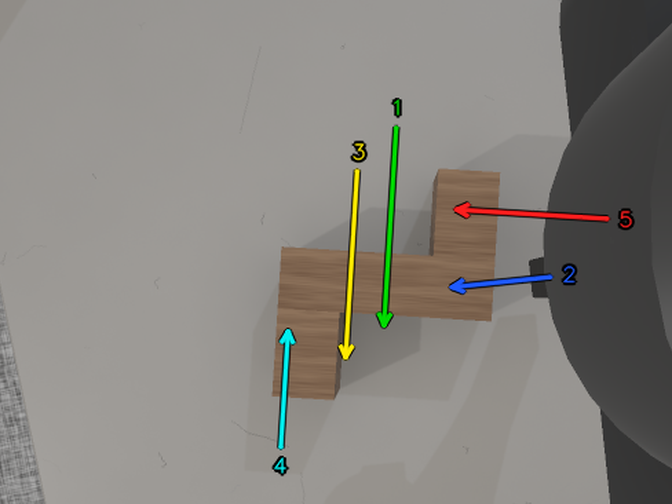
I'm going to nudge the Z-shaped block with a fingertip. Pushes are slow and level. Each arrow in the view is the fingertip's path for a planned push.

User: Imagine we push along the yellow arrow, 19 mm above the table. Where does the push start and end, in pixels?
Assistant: From [357, 170] to [345, 357]

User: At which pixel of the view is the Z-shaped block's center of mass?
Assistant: [386, 284]

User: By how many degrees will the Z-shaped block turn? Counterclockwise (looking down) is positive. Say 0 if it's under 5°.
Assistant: 39
